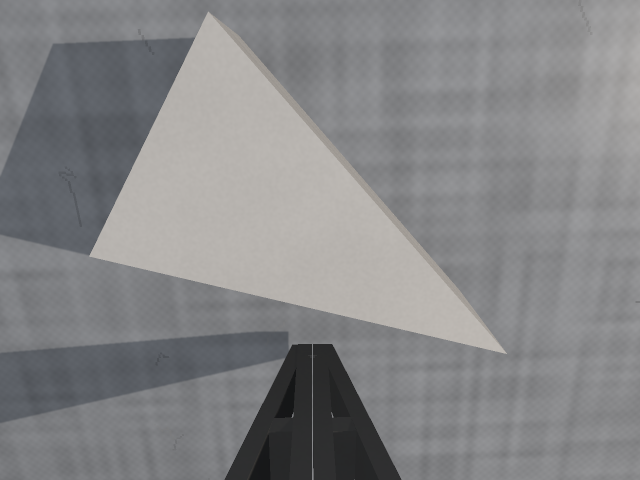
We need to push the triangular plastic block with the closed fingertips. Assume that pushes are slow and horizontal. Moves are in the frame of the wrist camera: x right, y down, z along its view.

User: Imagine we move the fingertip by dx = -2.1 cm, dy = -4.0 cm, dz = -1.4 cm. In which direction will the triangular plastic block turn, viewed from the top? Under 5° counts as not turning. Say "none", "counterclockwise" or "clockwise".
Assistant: clockwise
